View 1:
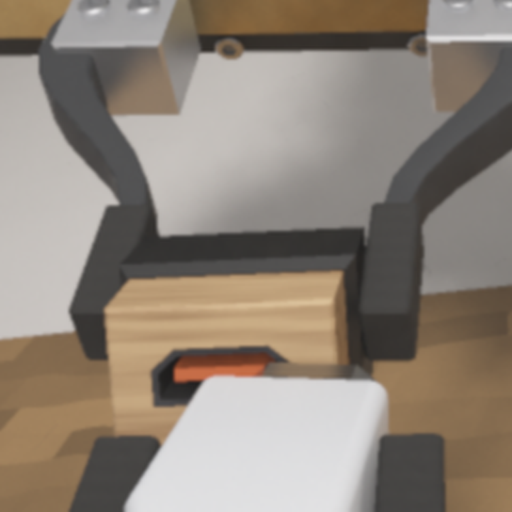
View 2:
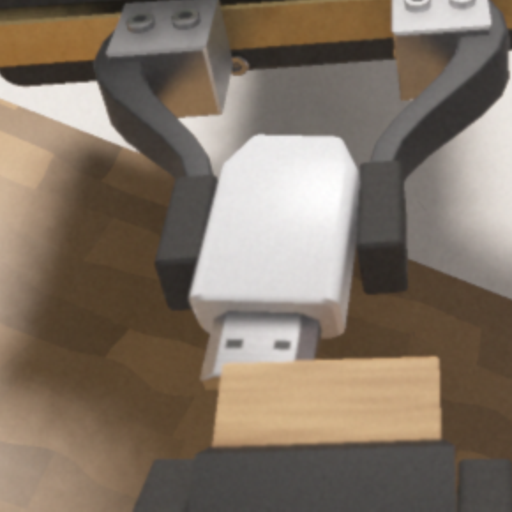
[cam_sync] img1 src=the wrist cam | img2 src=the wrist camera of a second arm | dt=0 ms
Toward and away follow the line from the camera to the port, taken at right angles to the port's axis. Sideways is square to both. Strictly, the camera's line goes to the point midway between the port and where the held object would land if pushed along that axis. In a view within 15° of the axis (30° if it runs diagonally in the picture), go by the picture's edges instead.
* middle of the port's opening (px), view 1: [222, 375]
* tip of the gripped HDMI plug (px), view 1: [314, 381]
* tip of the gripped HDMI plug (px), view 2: [255, 384]
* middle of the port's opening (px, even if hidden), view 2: [336, 385]
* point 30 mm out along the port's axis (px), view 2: [345, 183]
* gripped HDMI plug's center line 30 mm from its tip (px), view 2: [292, 189]
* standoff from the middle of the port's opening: 1 mm
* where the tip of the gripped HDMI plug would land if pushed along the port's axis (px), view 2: [254, 390]
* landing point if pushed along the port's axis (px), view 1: [315, 378]

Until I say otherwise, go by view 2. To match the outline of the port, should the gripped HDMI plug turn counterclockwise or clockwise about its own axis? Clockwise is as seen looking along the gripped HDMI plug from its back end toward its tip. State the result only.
counterclockwise

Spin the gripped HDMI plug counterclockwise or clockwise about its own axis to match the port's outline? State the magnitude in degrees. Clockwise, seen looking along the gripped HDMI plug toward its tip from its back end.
counterclockwise, 2 degrees

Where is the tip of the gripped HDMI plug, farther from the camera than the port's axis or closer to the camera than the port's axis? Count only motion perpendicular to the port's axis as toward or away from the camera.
farther

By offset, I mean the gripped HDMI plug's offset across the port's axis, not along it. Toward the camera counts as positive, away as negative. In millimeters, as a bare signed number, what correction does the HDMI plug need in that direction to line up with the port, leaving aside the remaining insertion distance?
2

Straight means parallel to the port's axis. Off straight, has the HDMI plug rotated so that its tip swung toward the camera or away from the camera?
Toward the camera

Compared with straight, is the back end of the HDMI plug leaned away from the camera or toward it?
Away from the camera

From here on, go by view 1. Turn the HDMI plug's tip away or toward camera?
away

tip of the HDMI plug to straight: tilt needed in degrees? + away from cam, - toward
+5°
